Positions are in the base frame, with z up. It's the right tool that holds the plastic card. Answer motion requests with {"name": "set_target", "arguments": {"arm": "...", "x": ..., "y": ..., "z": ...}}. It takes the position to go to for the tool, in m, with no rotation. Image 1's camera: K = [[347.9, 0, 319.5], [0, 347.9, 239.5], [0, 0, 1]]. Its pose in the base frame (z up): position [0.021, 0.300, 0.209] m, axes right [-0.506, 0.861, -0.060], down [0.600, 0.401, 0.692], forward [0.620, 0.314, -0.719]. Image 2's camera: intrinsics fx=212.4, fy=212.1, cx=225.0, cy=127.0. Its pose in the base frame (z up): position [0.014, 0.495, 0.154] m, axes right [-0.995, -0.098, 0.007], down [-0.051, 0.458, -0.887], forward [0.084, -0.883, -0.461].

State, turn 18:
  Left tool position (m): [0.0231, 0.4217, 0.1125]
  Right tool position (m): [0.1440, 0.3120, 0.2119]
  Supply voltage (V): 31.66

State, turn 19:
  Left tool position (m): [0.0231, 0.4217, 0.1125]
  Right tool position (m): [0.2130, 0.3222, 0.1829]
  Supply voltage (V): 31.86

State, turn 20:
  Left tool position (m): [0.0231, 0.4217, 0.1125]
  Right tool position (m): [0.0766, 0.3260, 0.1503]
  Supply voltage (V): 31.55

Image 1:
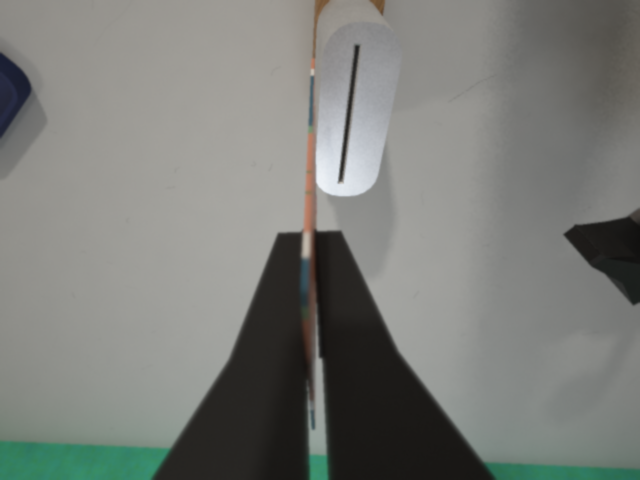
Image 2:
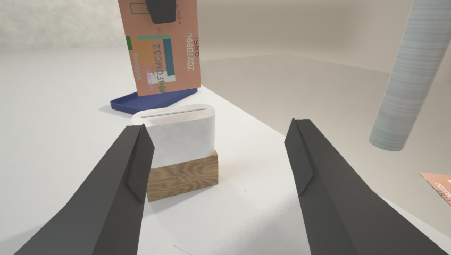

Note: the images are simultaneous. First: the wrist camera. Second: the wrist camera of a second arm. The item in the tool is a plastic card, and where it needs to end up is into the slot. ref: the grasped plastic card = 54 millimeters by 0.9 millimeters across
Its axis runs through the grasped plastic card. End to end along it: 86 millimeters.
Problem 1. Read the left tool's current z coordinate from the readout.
0.1125
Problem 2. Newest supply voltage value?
31.55 V
